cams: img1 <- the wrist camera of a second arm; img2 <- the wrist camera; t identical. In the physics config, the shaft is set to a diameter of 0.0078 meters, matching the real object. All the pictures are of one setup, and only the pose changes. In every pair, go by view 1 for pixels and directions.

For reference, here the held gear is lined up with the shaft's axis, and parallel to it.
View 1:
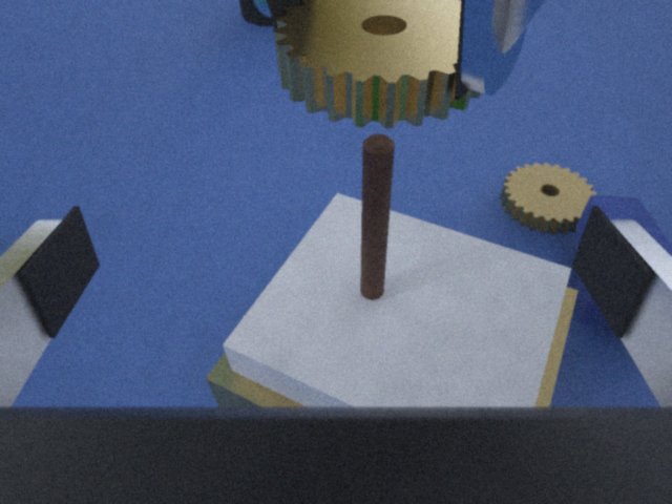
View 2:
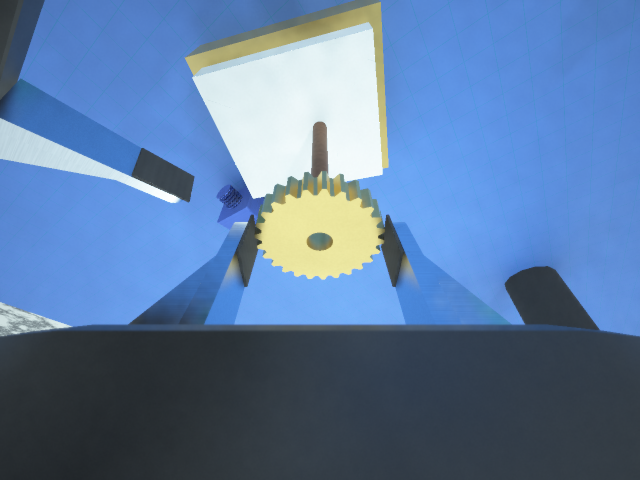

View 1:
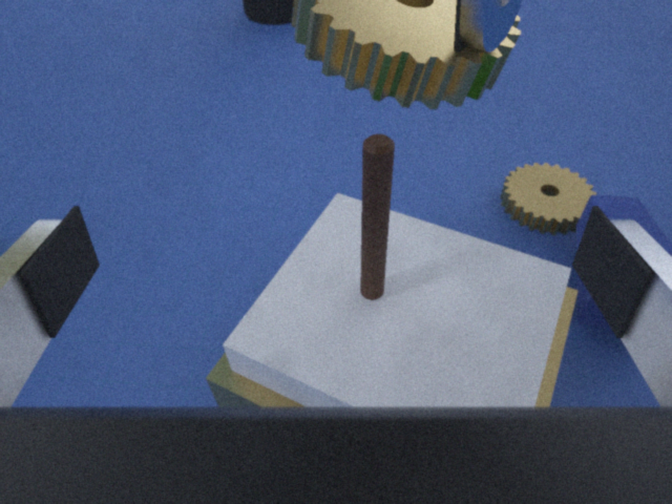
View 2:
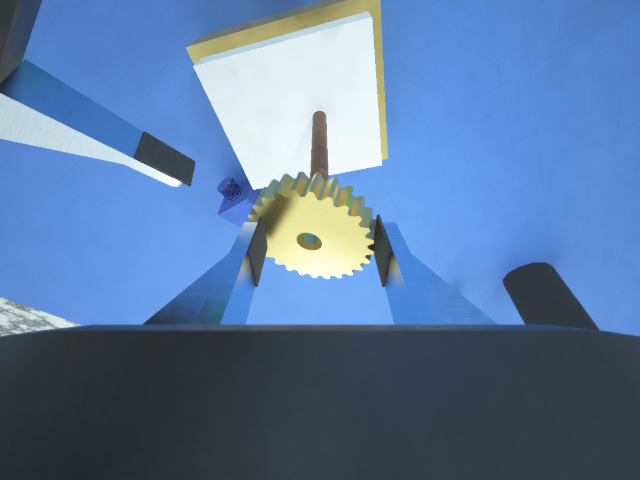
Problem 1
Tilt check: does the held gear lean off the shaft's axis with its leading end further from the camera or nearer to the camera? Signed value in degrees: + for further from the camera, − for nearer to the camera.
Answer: +5
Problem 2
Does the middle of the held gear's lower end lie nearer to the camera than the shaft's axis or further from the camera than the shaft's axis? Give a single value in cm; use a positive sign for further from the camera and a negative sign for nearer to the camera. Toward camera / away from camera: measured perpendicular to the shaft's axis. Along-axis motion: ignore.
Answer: +0.2
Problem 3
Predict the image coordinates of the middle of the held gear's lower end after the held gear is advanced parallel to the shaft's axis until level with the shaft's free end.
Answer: (391, 136)

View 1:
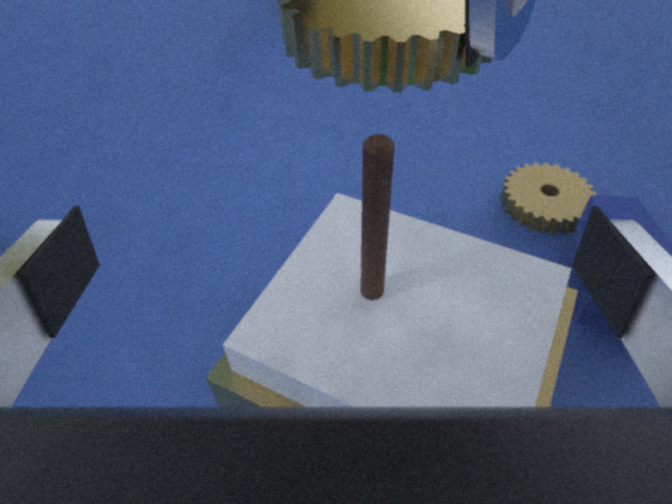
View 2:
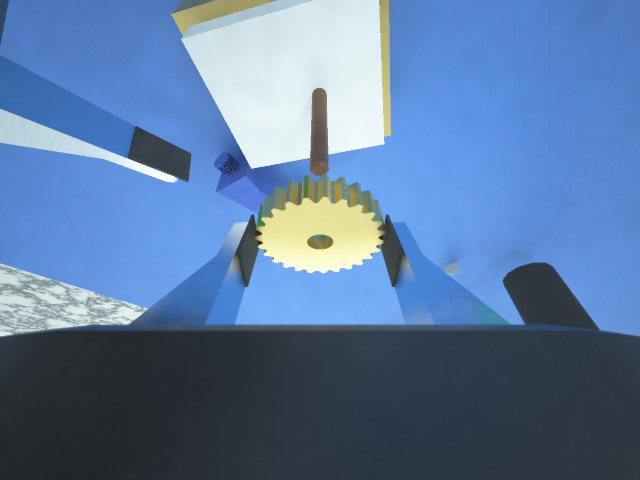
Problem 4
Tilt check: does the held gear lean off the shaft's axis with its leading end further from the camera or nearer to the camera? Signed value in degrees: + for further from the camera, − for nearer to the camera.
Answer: 0
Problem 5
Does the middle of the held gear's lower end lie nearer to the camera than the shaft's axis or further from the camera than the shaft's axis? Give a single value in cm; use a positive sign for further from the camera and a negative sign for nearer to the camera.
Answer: +0.2
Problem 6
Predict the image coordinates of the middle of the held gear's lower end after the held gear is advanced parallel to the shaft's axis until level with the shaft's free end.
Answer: (384, 134)

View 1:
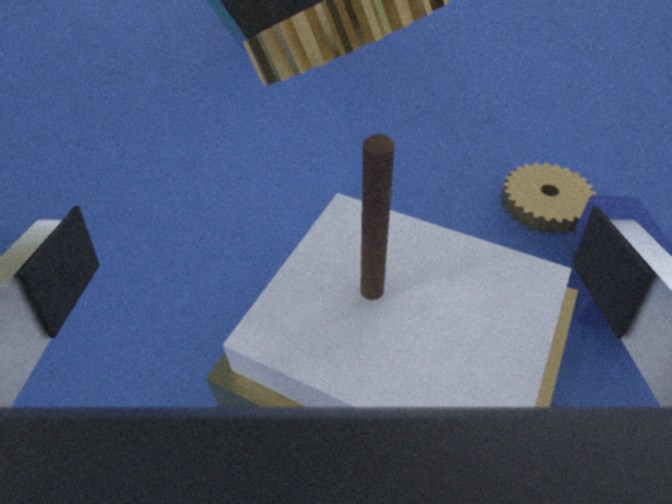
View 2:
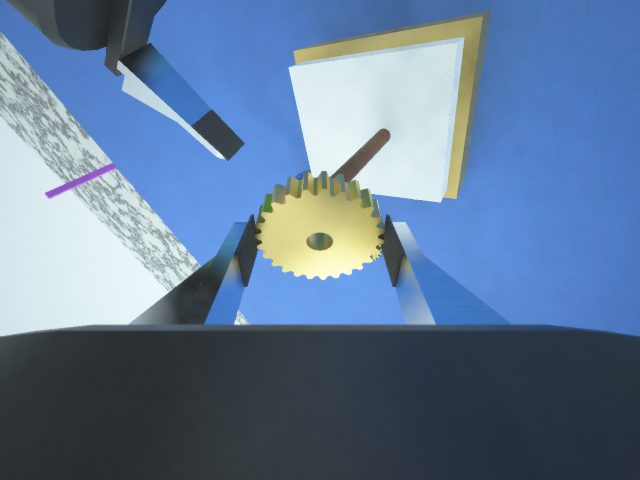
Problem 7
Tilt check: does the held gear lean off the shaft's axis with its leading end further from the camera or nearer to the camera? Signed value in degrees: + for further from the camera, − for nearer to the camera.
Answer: -21
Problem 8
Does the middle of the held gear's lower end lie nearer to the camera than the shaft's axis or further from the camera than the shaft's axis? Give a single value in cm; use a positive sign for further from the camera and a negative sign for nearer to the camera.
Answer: +0.4
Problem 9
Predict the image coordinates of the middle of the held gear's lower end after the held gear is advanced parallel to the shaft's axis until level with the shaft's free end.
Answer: (355, 129)

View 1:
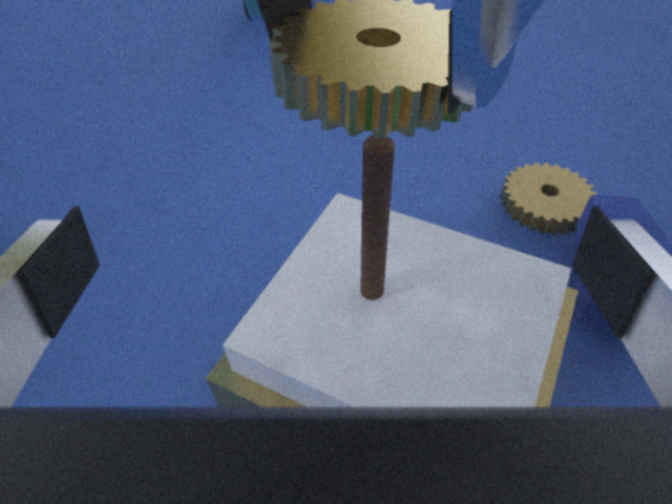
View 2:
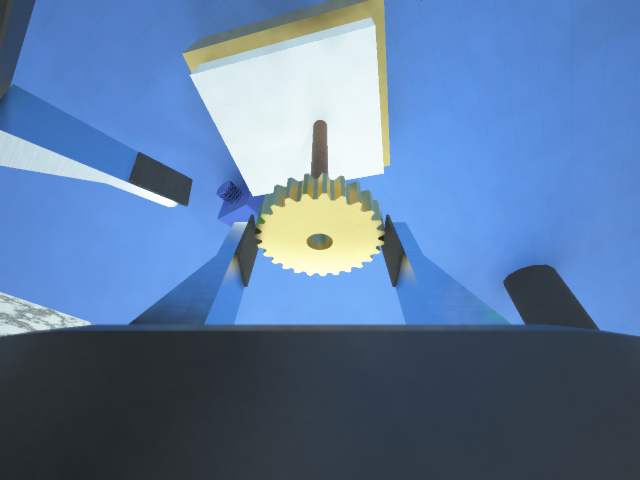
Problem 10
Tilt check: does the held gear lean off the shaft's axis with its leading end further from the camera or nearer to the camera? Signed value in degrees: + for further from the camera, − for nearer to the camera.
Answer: -2
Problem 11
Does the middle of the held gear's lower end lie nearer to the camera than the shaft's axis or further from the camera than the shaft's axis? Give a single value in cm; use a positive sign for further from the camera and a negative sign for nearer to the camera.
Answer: -0.1
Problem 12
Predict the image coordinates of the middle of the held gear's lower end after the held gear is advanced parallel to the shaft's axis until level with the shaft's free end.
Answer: (373, 142)

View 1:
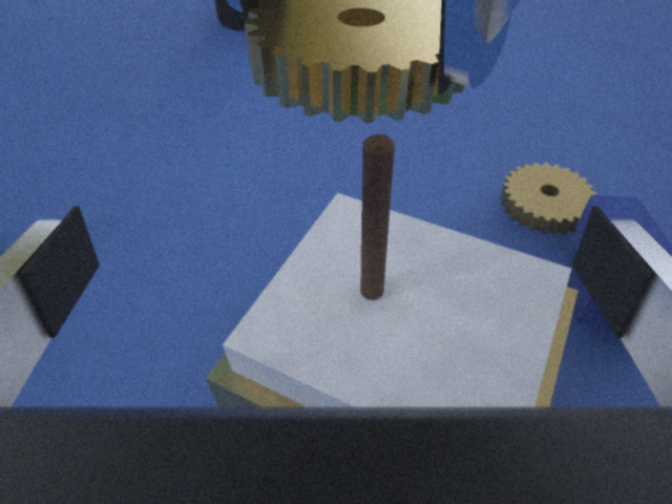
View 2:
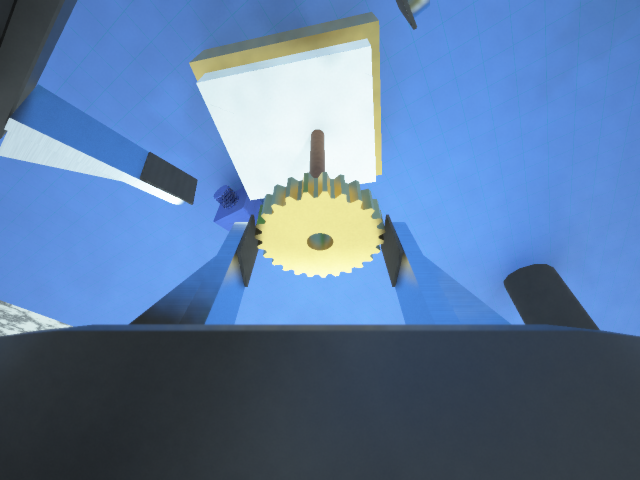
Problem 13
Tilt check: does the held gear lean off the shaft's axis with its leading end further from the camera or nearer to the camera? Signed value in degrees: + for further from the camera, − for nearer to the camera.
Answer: -2
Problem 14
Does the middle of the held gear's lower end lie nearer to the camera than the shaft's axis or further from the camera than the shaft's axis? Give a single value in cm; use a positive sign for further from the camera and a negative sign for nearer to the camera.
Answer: -0.4
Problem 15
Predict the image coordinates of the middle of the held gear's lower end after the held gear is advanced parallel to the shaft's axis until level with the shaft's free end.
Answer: (359, 151)
